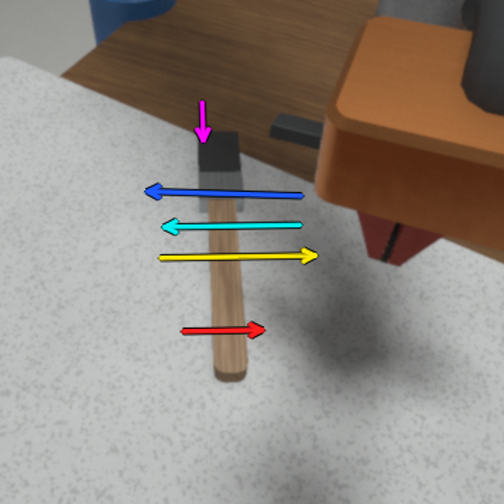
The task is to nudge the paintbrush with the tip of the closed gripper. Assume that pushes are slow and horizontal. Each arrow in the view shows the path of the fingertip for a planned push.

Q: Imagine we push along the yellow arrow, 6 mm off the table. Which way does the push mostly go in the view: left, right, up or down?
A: right

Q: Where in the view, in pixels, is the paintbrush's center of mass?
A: (222, 222)

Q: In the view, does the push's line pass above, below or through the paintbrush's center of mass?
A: Below it

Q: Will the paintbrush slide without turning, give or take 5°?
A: No
